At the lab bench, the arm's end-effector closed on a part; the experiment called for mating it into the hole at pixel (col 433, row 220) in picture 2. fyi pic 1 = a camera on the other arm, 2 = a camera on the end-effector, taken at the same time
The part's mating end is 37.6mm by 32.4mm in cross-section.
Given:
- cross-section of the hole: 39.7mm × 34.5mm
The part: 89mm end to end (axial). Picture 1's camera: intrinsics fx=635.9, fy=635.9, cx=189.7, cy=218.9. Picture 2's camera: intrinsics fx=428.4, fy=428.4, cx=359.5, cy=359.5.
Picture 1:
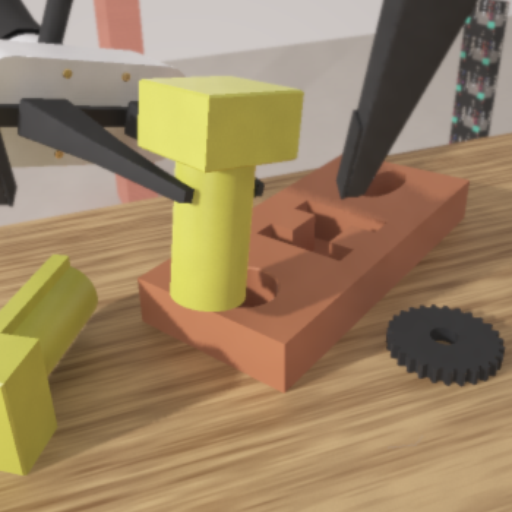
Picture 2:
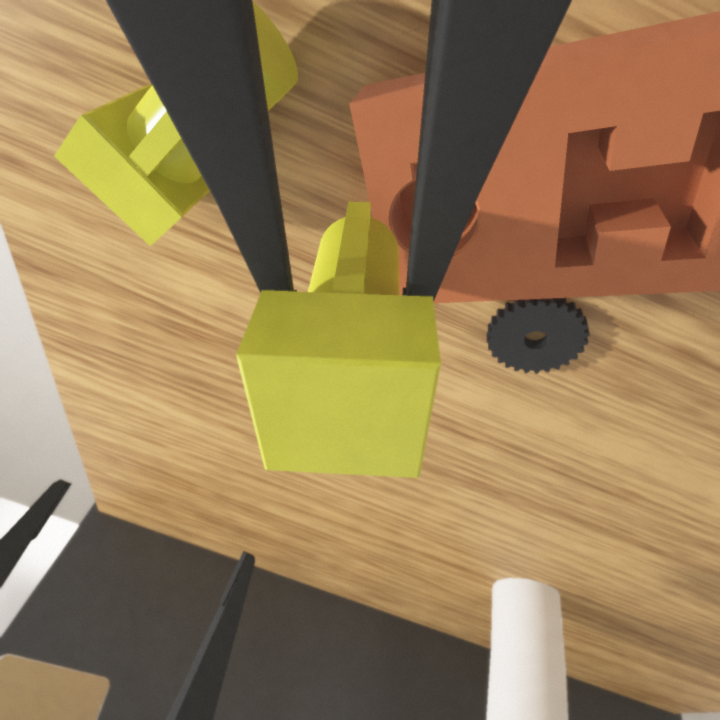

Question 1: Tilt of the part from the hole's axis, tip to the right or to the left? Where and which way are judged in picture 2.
Left
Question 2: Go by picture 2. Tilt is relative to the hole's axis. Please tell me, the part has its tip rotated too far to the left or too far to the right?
Too far to the left.
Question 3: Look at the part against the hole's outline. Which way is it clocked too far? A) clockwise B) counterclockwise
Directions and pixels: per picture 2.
A
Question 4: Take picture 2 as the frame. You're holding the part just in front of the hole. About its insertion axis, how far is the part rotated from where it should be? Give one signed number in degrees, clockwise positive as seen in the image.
+12.8°
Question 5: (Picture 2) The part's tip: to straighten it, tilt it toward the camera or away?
Toward, by 4.6°.
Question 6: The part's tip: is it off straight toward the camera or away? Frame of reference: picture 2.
Away, by 4.6°.
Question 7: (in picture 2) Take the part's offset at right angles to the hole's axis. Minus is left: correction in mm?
25 mm
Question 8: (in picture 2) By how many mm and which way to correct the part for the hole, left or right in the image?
25 mm right
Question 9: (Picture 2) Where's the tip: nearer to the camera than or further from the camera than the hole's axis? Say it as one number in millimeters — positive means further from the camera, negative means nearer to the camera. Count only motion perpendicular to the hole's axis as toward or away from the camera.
17
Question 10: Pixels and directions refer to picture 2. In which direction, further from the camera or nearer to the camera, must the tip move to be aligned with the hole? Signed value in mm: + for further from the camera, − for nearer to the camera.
-17
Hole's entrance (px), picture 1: (241, 286)
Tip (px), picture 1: (207, 294)
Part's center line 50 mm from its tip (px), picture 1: (214, 182)
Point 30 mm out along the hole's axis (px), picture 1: (240, 230)
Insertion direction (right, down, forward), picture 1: [0.06, 0.89, 0.45]
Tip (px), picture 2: (359, 253)
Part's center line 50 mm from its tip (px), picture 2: (350, 330)
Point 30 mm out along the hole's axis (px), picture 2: (425, 260)
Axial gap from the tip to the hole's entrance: 13 mm
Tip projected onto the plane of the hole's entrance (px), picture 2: (365, 237)
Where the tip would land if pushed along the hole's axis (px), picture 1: (209, 318)
